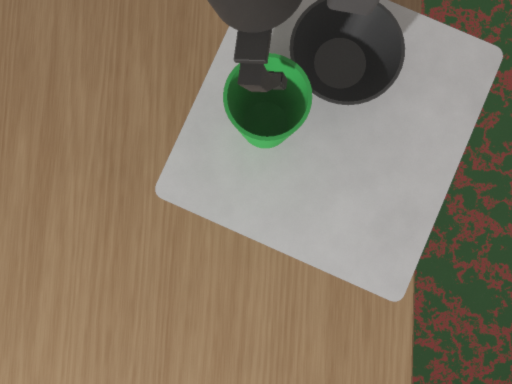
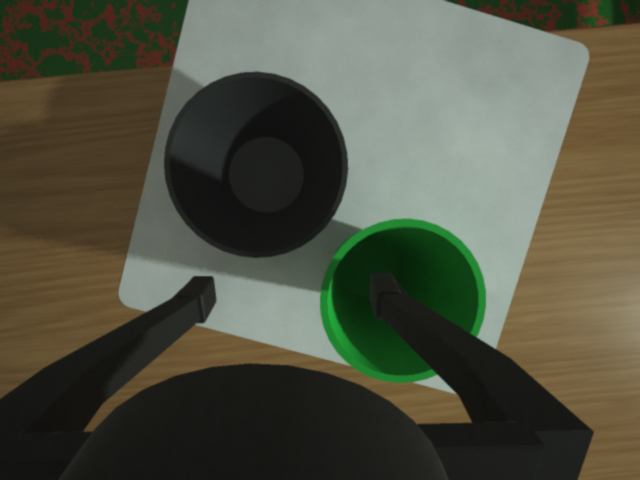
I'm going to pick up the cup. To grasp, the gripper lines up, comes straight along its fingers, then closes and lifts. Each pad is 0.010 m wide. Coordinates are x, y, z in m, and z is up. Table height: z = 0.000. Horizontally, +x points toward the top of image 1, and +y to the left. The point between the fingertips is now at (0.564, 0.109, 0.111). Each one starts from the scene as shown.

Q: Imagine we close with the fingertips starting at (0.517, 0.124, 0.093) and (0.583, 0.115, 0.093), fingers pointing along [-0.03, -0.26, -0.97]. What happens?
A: It's held firmly, and lifts cleanly.

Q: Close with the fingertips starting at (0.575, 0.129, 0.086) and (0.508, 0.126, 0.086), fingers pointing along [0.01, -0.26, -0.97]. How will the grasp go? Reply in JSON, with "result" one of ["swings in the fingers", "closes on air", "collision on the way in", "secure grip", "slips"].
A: {"result": "secure grip"}

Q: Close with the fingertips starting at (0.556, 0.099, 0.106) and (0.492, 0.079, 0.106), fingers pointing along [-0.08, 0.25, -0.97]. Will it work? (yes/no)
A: no

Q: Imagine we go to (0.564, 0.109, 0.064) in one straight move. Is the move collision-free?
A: Yes.

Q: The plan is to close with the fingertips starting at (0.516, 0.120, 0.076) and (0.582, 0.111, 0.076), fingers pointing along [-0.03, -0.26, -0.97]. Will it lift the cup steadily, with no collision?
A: Yes
